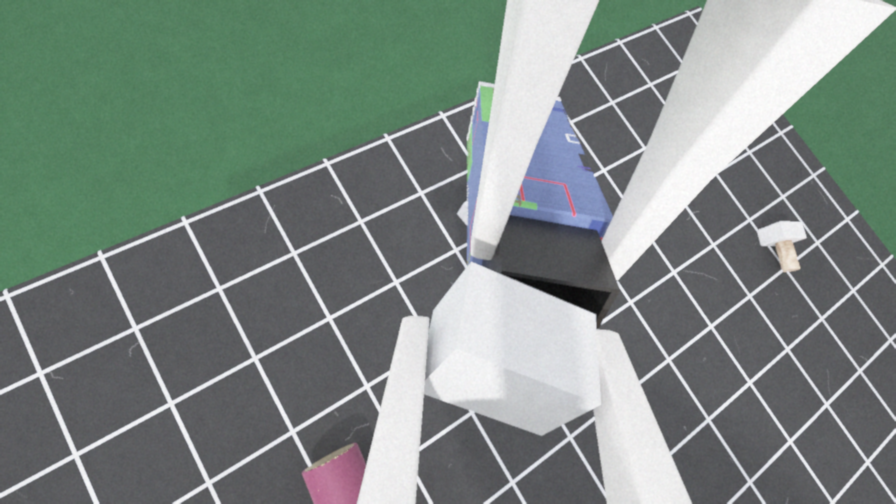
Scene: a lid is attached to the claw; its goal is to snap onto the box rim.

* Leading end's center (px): (511, 311)
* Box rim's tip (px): (549, 308)
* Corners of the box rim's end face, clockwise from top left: (501, 270), (620, 289), (591, 341), (483, 324)
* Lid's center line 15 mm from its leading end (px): (505, 373)
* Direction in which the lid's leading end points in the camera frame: [0.16, -0.72, 0.67]
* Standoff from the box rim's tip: 3 mm
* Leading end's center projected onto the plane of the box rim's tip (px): (510, 302)
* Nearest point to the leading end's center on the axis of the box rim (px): (551, 316)
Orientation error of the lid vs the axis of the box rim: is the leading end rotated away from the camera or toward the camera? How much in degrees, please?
8° toward
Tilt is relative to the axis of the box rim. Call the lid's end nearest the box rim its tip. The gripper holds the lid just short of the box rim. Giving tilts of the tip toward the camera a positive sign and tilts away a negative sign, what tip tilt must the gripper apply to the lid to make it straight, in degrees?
-8°
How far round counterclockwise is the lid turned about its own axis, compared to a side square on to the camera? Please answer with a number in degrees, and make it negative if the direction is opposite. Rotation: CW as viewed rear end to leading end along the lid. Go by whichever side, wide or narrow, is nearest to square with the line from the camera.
-27
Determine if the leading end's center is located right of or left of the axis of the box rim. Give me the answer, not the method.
Left
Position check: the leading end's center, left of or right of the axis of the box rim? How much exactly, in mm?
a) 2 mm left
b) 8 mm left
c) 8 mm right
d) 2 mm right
b
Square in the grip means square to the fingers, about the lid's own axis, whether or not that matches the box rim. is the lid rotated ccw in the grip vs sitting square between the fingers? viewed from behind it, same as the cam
no
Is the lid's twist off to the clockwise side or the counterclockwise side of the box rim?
clockwise
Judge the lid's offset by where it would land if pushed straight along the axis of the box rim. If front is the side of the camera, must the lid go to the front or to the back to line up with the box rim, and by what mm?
To the back, 3 mm.
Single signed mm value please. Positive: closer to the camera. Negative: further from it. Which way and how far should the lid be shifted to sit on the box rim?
-3
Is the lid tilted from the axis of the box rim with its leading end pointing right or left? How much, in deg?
9° right
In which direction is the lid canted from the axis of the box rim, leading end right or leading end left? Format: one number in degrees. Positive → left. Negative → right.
-9
